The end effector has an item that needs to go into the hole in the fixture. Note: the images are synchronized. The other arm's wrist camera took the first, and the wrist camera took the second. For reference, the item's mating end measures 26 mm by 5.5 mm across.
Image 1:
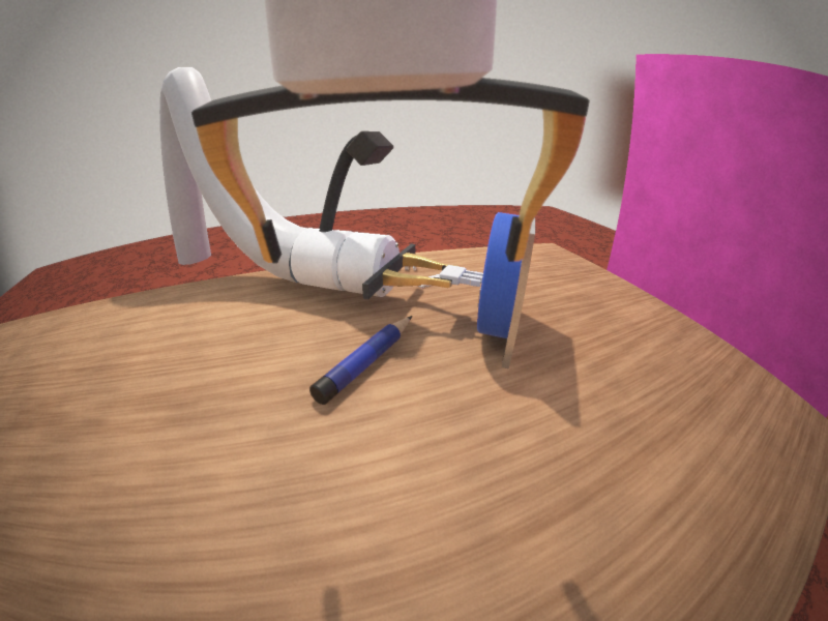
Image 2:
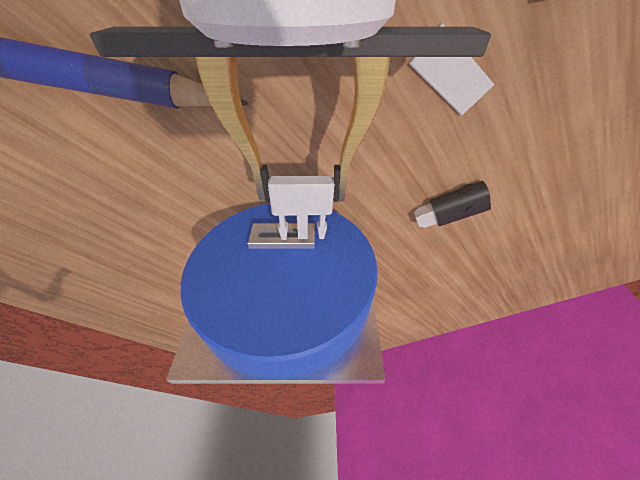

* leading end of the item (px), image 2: (302, 235)

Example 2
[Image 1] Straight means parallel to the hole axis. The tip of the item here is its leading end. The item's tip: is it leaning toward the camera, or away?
toward

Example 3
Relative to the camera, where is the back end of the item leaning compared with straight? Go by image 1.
Away from the camera

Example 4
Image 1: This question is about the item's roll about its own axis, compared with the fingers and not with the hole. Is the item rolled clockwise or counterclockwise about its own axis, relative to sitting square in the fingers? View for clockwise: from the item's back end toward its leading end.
counterclockwise
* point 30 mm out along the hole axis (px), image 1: (448, 284)
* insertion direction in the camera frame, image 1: [0.94, 0.18, -0.27]
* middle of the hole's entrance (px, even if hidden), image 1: (481, 289)

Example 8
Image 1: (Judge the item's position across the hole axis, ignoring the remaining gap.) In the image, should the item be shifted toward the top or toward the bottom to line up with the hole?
Toward the bottom

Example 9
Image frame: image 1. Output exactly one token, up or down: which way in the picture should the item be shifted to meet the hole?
down
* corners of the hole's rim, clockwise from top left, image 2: (259, 228), (306, 228), (306, 237), (257, 237)
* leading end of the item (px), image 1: (482, 280)

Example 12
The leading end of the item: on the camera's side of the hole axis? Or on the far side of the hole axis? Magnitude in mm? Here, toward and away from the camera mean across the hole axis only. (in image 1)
9.4 mm to the far side
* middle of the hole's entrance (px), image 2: (282, 232)
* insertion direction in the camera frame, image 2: [0.00, 0.68, 0.73]
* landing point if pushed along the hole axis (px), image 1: (484, 280)
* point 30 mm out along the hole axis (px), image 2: (275, 189)
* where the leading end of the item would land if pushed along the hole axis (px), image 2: (303, 238)

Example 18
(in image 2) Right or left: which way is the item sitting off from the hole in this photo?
right
